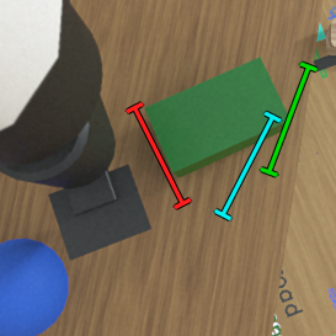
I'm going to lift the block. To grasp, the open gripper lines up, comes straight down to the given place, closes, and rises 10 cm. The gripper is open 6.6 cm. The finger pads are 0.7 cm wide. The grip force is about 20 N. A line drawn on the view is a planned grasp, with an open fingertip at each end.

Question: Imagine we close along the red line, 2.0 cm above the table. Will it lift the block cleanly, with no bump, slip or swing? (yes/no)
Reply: yes
